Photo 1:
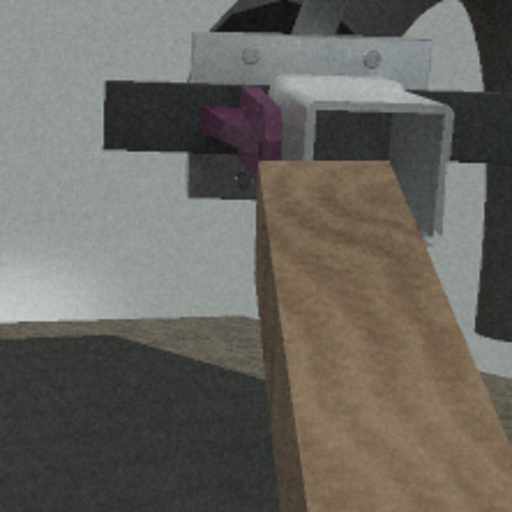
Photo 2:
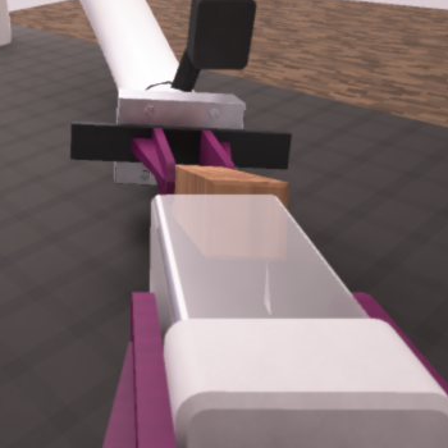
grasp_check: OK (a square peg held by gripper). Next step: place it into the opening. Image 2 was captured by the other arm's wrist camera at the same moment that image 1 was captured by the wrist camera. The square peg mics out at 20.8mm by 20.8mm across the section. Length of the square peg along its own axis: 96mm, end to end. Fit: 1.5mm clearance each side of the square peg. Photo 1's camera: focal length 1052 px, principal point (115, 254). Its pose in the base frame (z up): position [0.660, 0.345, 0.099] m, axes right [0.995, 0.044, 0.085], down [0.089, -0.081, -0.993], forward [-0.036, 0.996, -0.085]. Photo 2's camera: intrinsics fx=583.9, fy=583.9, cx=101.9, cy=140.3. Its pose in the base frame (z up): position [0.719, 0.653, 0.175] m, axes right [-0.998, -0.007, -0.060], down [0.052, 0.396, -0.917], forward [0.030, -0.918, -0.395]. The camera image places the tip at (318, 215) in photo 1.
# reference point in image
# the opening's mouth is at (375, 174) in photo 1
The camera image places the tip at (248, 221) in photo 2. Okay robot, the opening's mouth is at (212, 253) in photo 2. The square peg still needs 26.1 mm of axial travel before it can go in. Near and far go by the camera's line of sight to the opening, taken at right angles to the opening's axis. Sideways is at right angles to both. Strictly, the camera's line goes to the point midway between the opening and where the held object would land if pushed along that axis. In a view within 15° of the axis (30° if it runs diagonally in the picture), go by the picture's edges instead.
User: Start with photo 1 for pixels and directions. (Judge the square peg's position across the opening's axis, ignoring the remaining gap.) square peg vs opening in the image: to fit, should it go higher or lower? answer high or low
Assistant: high
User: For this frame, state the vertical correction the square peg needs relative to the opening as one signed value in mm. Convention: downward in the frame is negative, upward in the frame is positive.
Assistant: +3 mm
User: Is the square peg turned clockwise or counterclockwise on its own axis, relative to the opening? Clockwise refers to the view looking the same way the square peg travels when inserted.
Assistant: counterclockwise
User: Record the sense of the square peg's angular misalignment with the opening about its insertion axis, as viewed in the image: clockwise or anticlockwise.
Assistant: anticlockwise
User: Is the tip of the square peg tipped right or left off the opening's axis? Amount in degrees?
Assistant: right, 1°
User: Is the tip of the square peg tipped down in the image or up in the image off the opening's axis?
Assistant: up
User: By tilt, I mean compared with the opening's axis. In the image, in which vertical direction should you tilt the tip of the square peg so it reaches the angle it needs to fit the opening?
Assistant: Down
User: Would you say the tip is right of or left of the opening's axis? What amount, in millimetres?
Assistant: left, 14 mm
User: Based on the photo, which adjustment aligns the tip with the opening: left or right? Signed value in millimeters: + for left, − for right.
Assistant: -14
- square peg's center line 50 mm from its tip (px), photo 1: (361, 391)
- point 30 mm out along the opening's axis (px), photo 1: (409, 201)
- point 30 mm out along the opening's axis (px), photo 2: (194, 203)
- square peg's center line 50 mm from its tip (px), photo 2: (215, 201)
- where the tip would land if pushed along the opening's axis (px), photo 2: (275, 268)
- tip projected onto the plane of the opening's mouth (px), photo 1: (300, 190)
